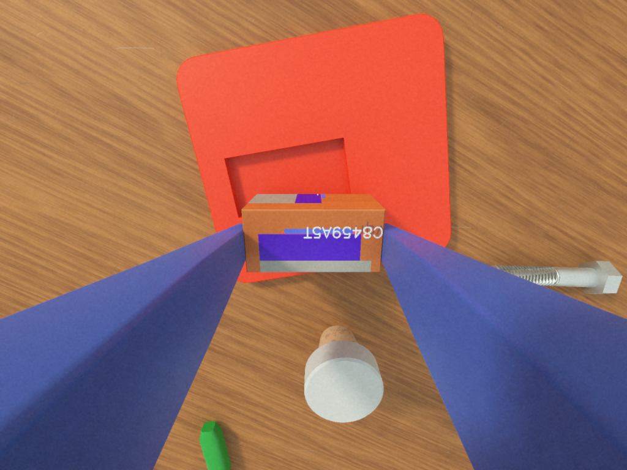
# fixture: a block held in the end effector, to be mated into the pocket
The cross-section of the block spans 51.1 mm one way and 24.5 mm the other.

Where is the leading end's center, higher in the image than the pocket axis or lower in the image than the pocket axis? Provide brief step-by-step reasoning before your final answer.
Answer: Leading end at [313, 219], pocket at [289, 179]
Gap along the axis ≈ 2.1 mm
Pushed straight in, it lands at [313, 218]
Its miss has a component of 39.5 px down in the image
Scale that way ≈ 2.13 px/mm
Offset = 39.5 / 2.13 = 18.5 mm
Final answer: lower
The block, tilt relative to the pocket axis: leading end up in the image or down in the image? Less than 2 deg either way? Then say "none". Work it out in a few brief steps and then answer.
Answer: Leading end at [313, 219]
30 mm back along its center line: [313, 241]
If it were straight, that would be at [313, 237]
The difference has a component of 3.7 px down in the image
At about 2.59 px/mm, that's 3.7 / 2.59 = 1.4 mm
Its back end leans asin(1.4 / 30) = 3° that way, so its leading end points up in the image
Final answer: up
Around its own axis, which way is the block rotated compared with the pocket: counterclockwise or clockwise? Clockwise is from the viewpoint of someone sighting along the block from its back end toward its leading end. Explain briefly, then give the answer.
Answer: Across its leading end, its midline runs from [259, 219] to [367, 219]
Matched to the pocket, that would run from [261, 228] to [366, 211]
So it's rolled about 9° clockwise
Final answer: clockwise
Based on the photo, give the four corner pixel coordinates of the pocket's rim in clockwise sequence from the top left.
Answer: [224, 158], [343, 137], [351, 199], [238, 217]
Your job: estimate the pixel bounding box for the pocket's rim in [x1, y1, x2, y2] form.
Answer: [224, 137, 351, 217]
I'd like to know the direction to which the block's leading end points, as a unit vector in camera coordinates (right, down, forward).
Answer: [0.00, -0.32, 0.95]
